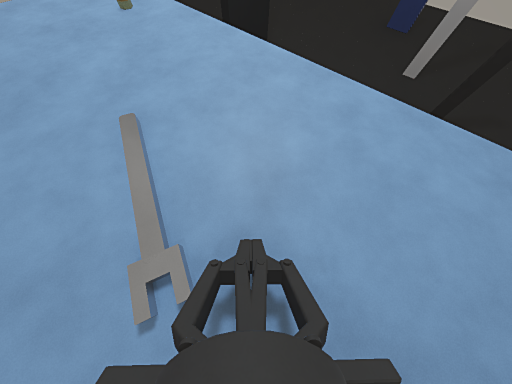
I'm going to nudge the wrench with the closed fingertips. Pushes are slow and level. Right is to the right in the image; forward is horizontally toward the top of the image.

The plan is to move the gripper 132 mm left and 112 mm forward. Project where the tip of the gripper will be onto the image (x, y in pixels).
[122, 130]

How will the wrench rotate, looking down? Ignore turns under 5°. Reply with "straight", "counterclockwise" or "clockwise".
counterclockwise
